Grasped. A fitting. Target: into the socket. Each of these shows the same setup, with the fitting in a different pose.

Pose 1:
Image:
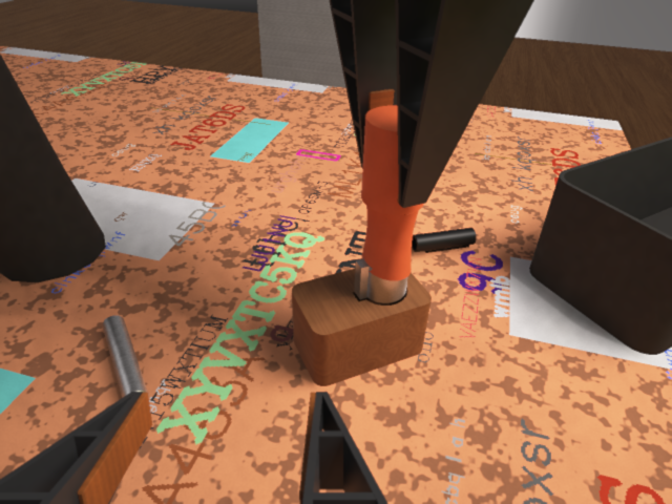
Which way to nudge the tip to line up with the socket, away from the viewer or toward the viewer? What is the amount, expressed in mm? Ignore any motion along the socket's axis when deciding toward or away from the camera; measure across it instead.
0.0 mm

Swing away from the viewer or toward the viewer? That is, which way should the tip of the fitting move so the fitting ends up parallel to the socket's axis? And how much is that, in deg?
0°

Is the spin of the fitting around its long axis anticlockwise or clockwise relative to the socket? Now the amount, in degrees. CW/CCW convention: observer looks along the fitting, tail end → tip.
0°

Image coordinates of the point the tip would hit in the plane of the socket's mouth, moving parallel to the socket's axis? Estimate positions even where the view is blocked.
[383, 289]

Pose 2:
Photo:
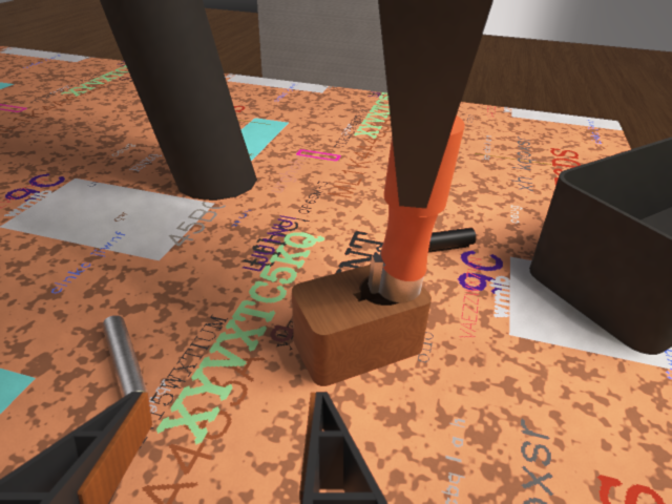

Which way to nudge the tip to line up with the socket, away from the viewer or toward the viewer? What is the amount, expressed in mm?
toward, 1.6 mm

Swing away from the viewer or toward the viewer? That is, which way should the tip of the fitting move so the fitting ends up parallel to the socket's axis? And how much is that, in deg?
toward, 1°

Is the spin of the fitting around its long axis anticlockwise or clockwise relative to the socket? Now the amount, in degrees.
clockwise, 14°

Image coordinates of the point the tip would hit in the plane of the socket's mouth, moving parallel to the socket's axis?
[397, 288]

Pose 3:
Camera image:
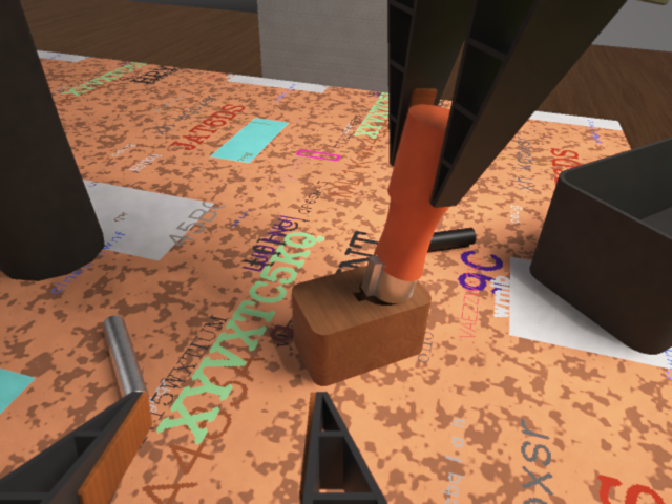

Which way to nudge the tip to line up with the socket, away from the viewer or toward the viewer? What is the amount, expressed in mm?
away, 1.4 mm

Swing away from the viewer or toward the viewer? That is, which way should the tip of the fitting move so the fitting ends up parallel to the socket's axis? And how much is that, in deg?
away, 2°

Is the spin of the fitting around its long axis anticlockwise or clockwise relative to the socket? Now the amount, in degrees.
0°

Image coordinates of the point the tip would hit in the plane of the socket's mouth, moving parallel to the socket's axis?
[389, 291]

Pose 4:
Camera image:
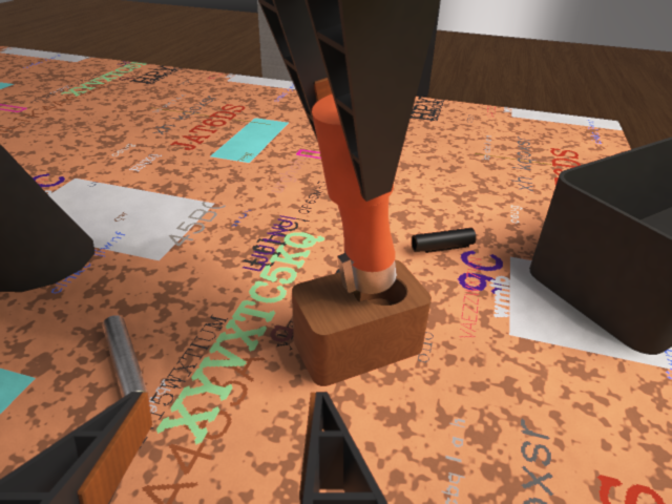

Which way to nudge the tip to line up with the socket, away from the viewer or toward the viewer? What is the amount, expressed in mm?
away, 4.0 mm

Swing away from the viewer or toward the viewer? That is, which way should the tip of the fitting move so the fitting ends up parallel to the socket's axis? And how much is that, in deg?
toward, 6°

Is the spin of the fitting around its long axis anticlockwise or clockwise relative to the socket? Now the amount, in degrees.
anticlockwise, 2°

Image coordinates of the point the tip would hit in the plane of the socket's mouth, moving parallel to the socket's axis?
[371, 293]

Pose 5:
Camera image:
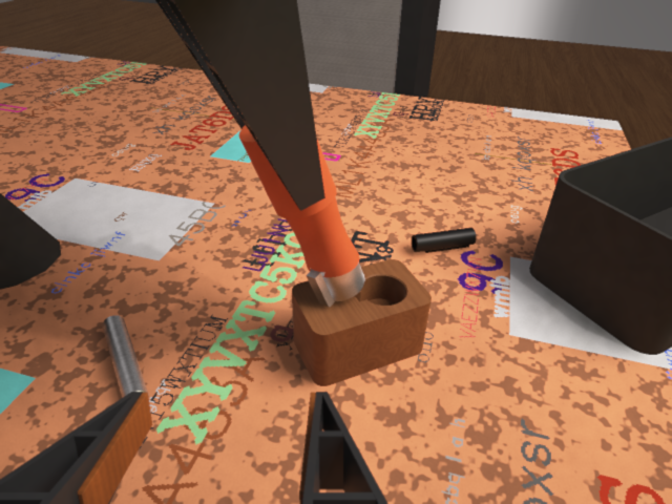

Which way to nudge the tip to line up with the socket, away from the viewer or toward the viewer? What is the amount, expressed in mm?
away, 4.5 mm

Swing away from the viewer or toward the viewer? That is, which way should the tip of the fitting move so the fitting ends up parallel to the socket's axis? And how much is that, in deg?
toward, 4°

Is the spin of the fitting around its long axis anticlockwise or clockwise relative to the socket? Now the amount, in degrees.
anticlockwise, 27°

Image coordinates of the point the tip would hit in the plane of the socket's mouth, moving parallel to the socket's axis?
[343, 291]

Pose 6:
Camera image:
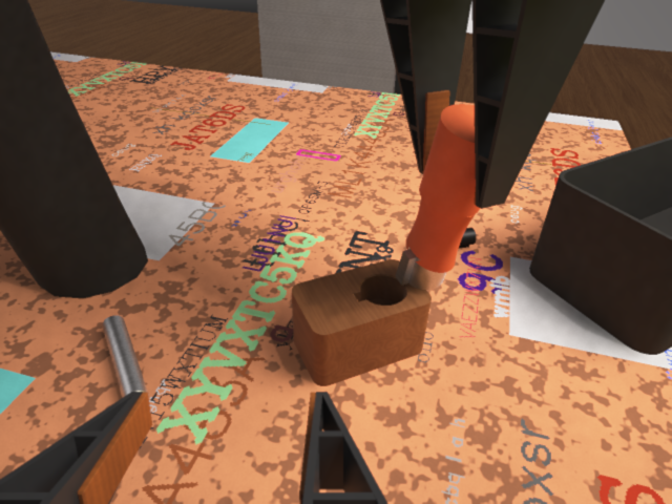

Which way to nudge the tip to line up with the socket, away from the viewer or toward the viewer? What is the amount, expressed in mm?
toward, 13.0 mm

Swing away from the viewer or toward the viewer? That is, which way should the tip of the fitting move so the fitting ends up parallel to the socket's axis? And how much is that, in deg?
toward, 9°

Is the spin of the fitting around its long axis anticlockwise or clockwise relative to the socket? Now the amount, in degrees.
anticlockwise, 4°

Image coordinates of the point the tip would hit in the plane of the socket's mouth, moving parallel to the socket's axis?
[421, 278]

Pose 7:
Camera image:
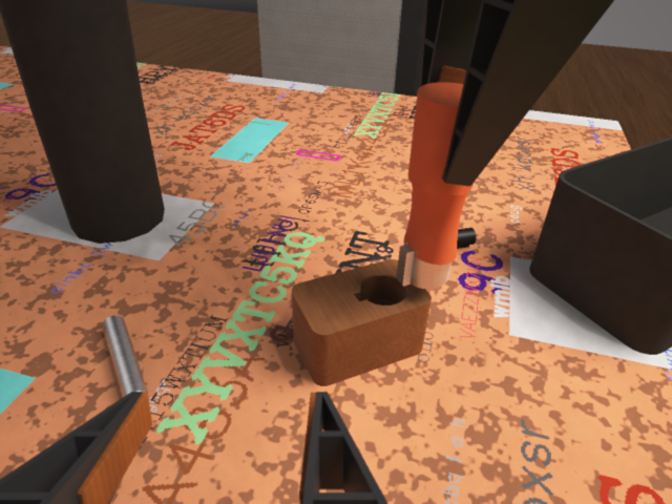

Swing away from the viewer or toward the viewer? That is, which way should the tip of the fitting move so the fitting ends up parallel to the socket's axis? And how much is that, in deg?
0°

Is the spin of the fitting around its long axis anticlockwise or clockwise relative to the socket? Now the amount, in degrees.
anticlockwise, 3°

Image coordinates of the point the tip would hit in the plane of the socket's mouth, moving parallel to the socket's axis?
[422, 291]
